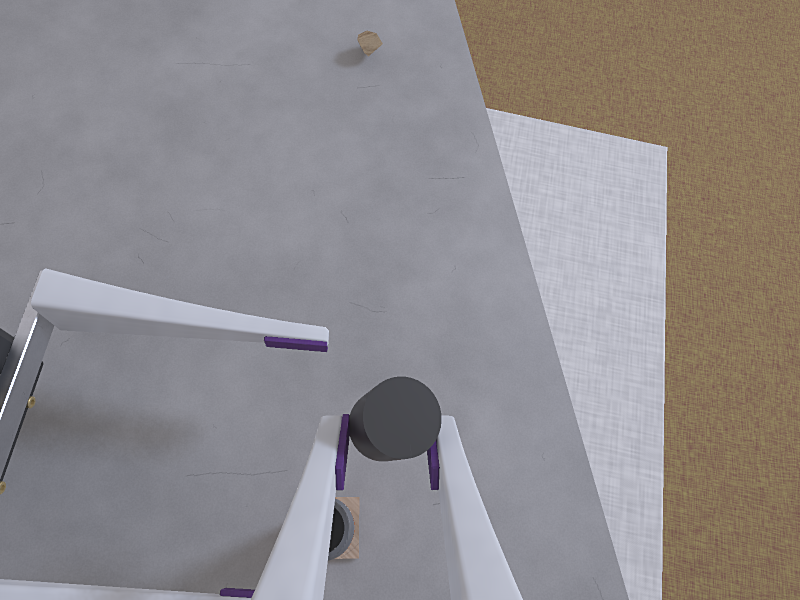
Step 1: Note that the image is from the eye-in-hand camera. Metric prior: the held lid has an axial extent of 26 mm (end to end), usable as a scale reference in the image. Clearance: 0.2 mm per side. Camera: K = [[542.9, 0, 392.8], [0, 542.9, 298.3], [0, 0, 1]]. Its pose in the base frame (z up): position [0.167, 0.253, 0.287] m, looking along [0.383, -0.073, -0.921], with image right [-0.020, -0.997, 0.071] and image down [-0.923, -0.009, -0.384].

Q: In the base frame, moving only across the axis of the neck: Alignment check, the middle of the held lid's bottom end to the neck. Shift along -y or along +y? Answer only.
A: +y
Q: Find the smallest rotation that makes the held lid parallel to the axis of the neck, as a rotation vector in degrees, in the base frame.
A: [-9, 5, 0]
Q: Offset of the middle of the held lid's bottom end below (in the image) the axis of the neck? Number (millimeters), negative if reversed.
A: -30.4
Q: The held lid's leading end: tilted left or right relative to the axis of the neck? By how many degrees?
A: Left, 9 degrees
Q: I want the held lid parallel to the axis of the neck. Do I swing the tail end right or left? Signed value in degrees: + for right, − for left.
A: -9
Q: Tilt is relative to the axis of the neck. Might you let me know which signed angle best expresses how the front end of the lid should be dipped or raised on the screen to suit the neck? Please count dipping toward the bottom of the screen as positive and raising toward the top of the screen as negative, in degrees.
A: +4°
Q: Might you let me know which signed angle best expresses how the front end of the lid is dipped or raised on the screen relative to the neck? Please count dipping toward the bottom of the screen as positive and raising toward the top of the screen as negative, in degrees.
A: -4°
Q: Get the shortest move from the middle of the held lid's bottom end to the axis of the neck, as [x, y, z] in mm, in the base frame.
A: [-30.1, 19.5, 0.0]
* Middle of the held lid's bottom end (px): (382,425)
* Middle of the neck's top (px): (320,528)
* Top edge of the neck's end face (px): (322,497)
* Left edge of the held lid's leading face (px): (348,424)
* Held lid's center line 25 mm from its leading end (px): (401,417)
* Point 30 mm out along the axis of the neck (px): (314,529)
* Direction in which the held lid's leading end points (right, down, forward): [-0.23, 0.30, 0.92]
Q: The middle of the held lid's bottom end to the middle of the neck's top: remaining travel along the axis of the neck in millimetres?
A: Unclear when looking along the axis: probably 12 to 32 mm. A look from the side would settle it.
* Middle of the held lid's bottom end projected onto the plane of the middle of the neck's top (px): (380,433)
